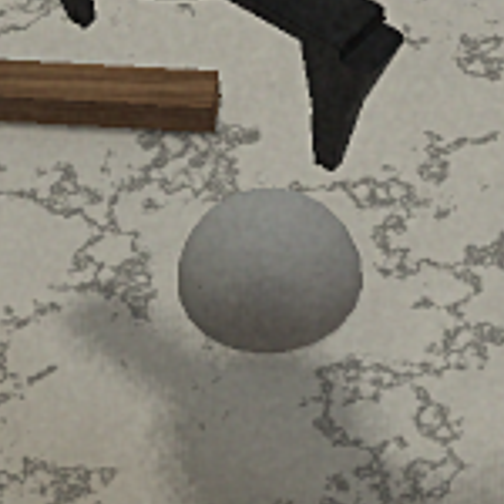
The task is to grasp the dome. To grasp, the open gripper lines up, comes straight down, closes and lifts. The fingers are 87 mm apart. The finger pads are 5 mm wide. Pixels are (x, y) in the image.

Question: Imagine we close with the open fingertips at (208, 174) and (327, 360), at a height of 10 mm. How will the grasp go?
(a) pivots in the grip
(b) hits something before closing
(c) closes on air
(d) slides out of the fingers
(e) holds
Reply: e
